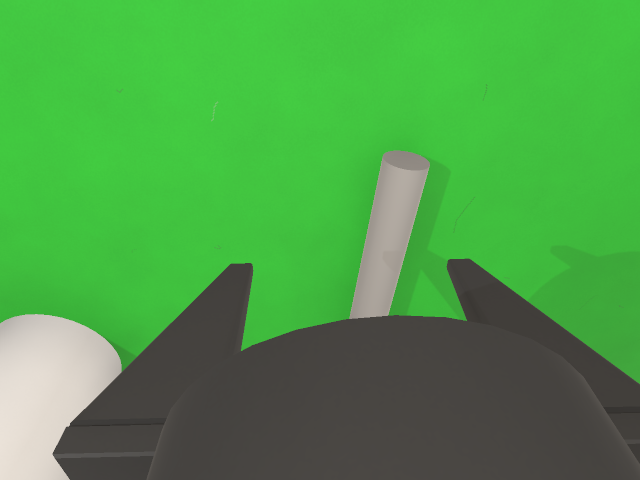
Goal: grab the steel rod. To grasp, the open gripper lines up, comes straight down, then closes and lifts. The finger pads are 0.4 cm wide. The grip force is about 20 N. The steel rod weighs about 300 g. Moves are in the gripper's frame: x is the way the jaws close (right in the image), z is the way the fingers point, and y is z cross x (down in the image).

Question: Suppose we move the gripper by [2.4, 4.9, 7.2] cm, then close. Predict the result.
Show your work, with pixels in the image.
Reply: Open fingertips: [326, 253] and [439, 251]
Their height above the table: 0.6 cm
Way in: clear.
The fingers overlap it by 1.4 cm from their tips.
Width at the pads: 1.9 cm
Once gripped, the pads press on it about 5° from head-on.
Weight: about 300 g
Center of mass: [379, 270], 0.8 cm horizontally from the middle of where it's gripped
The pads can hold that.
Answer: It's held firmly, and lifts cleanly.

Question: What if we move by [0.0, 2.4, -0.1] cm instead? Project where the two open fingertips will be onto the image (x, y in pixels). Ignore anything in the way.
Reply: [260, 327] and [435, 323]

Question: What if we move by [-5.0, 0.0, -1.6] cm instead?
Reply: [54, 309] and [274, 304]

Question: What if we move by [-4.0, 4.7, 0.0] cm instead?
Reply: [153, 373] and [313, 369]

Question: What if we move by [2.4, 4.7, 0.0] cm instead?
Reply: [333, 368] and [492, 365]
